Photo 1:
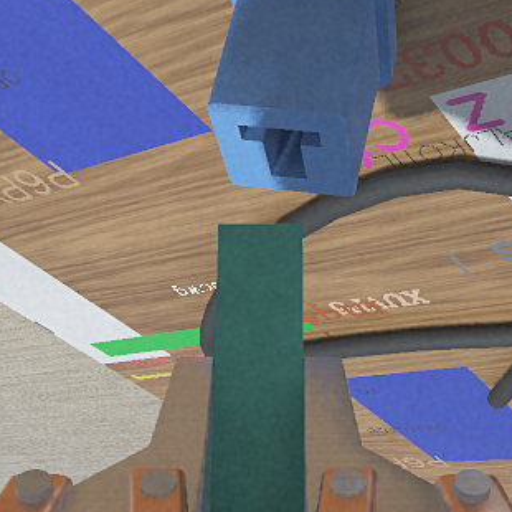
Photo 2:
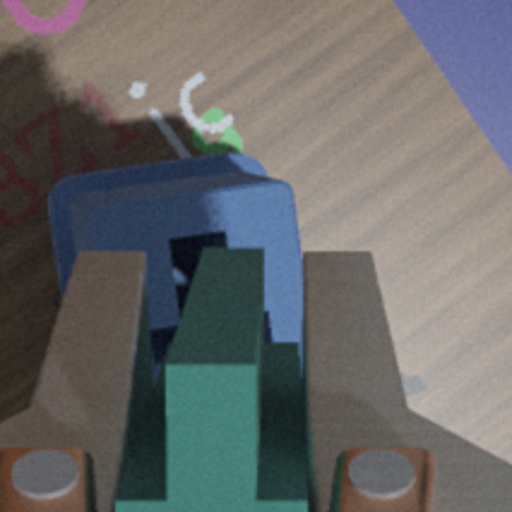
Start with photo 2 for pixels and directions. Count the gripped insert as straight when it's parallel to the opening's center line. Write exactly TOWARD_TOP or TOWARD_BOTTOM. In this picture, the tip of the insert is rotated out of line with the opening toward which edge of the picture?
TOWARD_TOP
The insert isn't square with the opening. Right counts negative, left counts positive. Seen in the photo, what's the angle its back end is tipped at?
12°
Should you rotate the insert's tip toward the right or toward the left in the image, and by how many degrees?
Toward the left, 12°
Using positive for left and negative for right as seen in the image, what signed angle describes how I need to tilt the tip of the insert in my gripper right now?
12°
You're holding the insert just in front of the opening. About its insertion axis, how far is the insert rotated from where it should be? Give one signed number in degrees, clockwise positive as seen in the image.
+7°
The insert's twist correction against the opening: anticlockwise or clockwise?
The twist correction is anticlockwise.
